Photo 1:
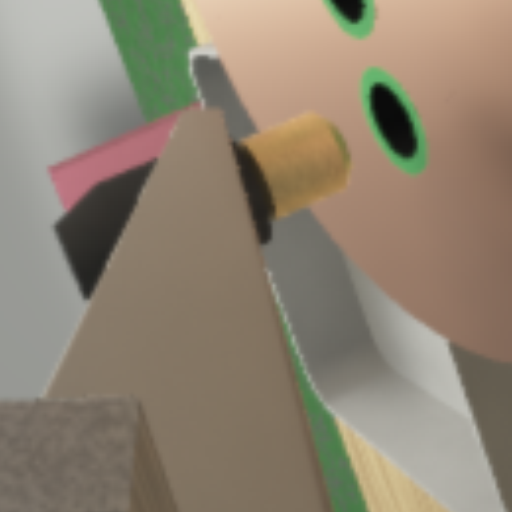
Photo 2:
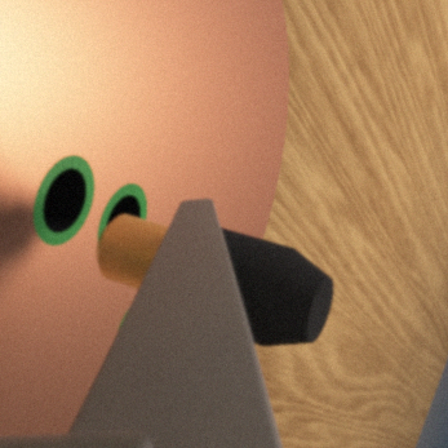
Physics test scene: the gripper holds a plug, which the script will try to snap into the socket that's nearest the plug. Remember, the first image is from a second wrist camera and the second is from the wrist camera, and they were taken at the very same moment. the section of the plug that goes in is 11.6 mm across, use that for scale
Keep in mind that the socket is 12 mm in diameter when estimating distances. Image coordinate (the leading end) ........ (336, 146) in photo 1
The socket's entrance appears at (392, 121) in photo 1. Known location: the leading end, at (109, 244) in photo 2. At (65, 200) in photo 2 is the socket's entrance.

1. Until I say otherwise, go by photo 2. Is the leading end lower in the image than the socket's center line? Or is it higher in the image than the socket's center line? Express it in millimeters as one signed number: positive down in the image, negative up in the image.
4.6
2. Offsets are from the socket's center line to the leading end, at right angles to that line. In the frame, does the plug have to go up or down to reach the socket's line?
It has to go up in the frame.
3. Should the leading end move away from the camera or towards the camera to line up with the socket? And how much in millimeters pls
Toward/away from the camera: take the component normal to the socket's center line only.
Towards, 1.1 mm
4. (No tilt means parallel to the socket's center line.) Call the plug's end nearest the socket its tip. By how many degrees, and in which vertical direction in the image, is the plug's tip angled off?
2.2° down
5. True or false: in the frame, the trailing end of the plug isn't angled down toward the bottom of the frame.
True
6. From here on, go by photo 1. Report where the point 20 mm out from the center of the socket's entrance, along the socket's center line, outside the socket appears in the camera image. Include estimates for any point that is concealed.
(270, 178)
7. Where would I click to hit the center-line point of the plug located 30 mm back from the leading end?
(133, 234)
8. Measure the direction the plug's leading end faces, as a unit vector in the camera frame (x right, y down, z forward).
[0.90, -0.38, 0.20]
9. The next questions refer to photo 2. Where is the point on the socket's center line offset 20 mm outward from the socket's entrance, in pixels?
(158, 232)
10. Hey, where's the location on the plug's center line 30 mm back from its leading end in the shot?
(267, 293)
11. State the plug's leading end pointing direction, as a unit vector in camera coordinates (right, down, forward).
[-0.87, -0.25, 0.43]
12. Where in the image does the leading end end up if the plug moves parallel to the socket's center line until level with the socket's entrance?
(60, 226)
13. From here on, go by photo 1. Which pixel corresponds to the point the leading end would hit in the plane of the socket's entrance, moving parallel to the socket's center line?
(405, 114)
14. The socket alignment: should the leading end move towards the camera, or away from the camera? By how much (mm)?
Away, 4.7 mm
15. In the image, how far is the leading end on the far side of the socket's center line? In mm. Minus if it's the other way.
-4.7
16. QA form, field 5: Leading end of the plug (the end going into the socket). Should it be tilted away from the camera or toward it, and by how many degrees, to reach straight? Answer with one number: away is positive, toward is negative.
1.9°
